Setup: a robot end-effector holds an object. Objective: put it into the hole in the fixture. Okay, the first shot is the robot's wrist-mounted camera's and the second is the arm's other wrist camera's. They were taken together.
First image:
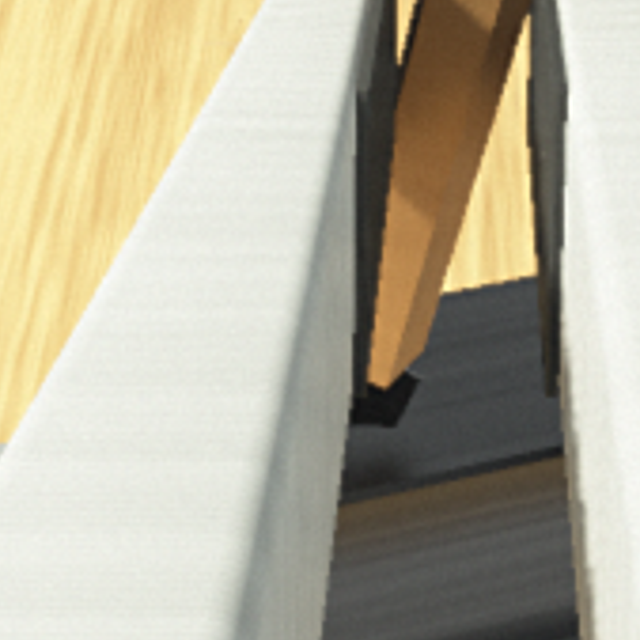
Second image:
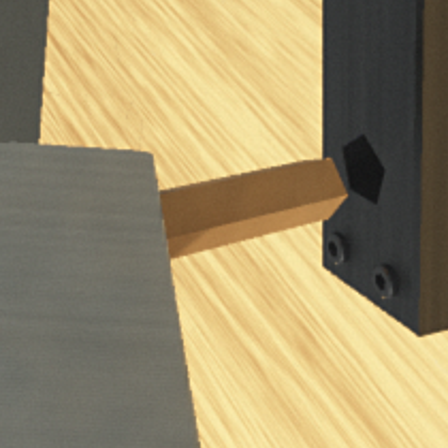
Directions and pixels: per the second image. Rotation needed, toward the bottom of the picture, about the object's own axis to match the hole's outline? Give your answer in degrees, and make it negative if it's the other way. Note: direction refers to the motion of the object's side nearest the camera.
-16
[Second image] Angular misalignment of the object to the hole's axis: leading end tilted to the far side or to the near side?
far side
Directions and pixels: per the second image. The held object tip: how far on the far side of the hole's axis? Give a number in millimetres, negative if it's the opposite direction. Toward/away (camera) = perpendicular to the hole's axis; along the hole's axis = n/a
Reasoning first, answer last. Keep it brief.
The second image: leading end at (323, 185), hole at (362, 168)
The first image: leading end at (373, 345), hole at (365, 389)
Let g be the gap along the axis, d the offset away from the second image's camera, and s the offset downward in the second image
s ≈ 1.1 mm
In the second image it looks 5.4 mm out along the axis: 0.84 g + 0.54 d = 5.4
In the first image it looks 0.7 mm across the axis (right is positive): -0.62 d - 0.79 s = 0.7
Solving: g = 8.1 mm, d = -2.5 mm
Final answer: -2.5
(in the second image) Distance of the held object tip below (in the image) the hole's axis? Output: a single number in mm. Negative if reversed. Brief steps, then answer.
Leading end at (323, 185), hole at (362, 168)
Gap along the axis ≈ 8.1 mm
Pushed straight in, it lands at (375, 175)
Its miss has a component of 8.8 px toward the bottom of the picture
Scale that way ≈ 7.87 px/mm
Offset = 8.8 / 7.87 = 1.1 mm
Final answer: 1.1
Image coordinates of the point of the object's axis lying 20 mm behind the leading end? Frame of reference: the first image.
(411, 208)
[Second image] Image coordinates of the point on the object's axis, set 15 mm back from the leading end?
(240, 204)
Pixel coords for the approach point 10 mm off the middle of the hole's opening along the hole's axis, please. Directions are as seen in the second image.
(298, 181)
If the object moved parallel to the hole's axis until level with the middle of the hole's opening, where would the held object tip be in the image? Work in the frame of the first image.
(374, 413)
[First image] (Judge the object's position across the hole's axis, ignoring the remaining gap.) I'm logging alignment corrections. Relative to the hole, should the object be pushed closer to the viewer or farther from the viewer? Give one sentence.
It should be pushed farther from the viewer.
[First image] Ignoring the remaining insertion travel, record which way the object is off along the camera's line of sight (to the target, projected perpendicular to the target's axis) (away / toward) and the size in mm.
Toward, 2.8 mm
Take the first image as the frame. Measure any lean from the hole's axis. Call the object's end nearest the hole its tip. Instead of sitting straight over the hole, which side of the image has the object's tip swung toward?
Left
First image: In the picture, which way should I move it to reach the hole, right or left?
left
